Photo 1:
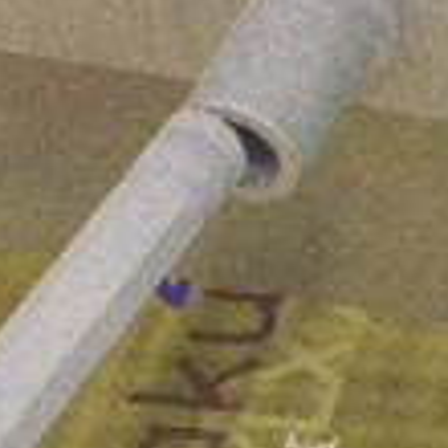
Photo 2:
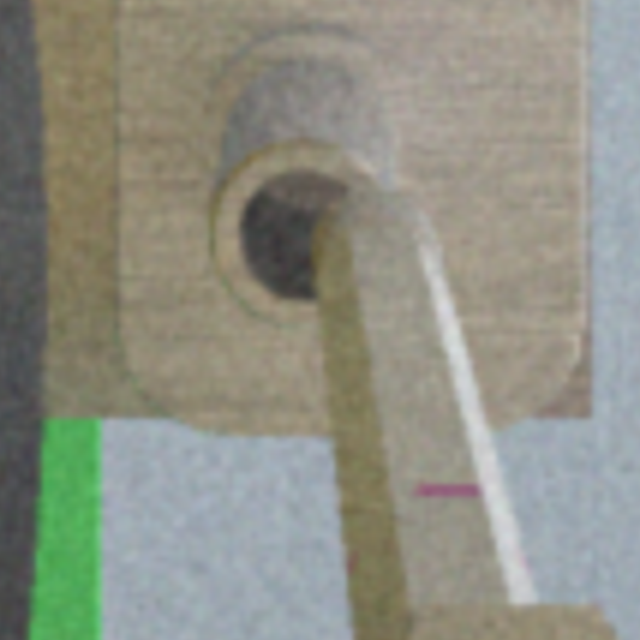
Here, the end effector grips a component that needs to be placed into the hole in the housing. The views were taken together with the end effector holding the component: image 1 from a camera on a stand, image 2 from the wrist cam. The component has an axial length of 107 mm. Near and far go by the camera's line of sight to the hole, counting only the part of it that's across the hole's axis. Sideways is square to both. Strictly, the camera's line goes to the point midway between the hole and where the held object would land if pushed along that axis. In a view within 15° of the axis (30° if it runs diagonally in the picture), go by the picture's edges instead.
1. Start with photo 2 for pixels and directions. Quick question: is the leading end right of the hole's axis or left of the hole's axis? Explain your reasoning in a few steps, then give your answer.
Leading end at (374, 249), hole at (304, 236)
Gap along the axis ≈ 3.2 mm
Pushed straight in, it lands at (374, 234)
Its miss has a component of 69.8 px right
Scale that way ≈ 13.95 px/mm
Offset = 69.8 / 13.95 = 5.0 mm
Answer: Right
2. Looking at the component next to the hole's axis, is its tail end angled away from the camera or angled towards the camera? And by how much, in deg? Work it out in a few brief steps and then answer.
If it were straight, the component would be seen about 19° from end-on
It's seen about 14° from end-on
Its tail end leans 19 - 14 = 5° towards the camera, so its leading end points away from the camera
Answer: Towards, 5 deg
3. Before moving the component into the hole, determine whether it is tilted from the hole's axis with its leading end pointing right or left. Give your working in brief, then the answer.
Leading end at (374, 249)
50 mm back along its center line: (419, 480)
If it were straight, that would be at (376, 571)
The difference has a component of 40.3 px right
At about 18.87 px/mm, that's 40.3 / 18.87 = 2.1 mm
Its tail end leans asin(2.1 / 50) = 2° that way, so its leading end points left
Answer: Left
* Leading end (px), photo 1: (211, 139)
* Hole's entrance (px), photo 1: (236, 154)
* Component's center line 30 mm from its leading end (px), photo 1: (50, 345)
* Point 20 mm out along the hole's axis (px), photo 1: (153, 296)
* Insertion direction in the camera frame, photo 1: [0.28, -0.71, 0.65]
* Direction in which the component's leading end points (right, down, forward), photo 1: [0.37, -0.66, 0.66]
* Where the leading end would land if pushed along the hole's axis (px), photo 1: (224, 118)
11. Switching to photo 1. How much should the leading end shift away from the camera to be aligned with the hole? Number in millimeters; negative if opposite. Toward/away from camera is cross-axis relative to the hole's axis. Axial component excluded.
4.2
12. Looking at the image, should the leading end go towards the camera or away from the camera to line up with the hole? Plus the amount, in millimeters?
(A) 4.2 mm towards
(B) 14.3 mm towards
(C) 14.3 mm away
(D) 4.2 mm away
D
